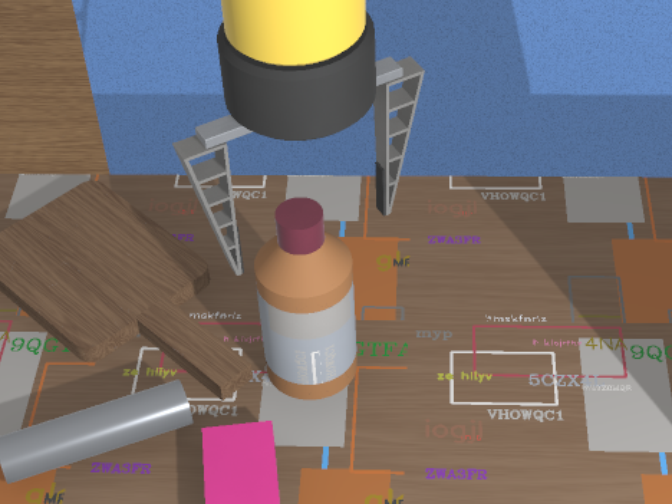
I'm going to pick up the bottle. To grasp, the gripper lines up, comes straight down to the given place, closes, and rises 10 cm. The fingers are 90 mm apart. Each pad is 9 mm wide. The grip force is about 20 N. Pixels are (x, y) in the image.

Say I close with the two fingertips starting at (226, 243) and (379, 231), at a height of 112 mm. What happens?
It's held firmly, and lifts cleanly.
